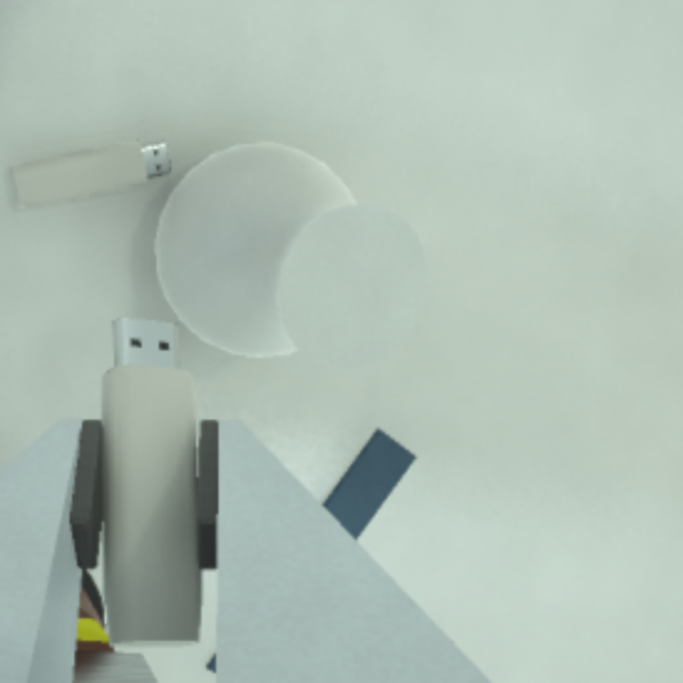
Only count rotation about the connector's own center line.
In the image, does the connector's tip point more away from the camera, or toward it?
away
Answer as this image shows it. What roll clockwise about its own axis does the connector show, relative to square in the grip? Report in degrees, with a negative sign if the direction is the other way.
23
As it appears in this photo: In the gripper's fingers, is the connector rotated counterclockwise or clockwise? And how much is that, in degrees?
clockwise, 23°
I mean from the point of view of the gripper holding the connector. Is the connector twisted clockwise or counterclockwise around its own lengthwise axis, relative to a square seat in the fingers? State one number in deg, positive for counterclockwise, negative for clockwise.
-23
